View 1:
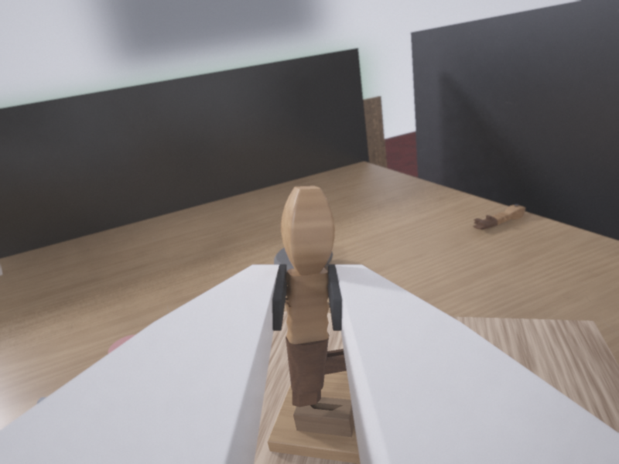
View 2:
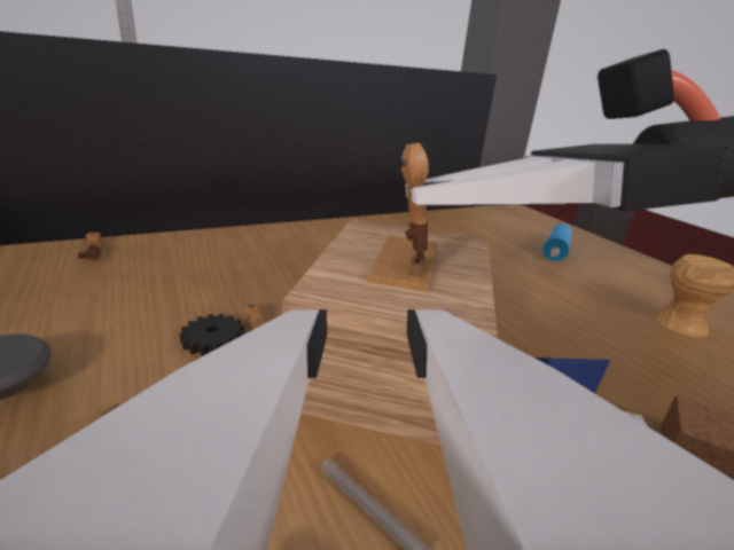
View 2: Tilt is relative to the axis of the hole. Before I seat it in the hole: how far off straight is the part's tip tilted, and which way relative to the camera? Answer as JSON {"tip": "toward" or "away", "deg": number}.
{"tip": "toward", "deg": 7}

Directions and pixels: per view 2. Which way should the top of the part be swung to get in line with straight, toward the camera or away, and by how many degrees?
Toward the camera, 7°

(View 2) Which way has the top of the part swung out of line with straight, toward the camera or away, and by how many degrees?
Away from the camera, 7°

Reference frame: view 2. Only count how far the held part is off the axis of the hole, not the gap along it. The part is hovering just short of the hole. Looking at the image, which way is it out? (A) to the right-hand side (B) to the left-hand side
A

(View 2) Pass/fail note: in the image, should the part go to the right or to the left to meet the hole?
To the left

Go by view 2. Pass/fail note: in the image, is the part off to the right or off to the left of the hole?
Off to the right

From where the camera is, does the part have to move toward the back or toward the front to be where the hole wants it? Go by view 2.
back

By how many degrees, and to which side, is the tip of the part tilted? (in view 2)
11° to the right

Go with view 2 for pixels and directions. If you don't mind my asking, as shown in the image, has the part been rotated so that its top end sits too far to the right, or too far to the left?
Its top end sits 11° too far to the left.
